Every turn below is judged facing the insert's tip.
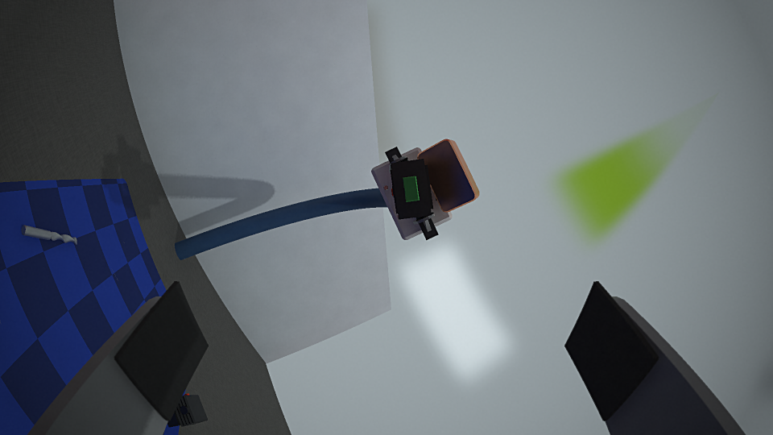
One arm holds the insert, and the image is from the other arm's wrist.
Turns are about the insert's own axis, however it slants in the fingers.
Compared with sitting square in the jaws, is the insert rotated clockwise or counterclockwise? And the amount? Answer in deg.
18 degrees clockwise
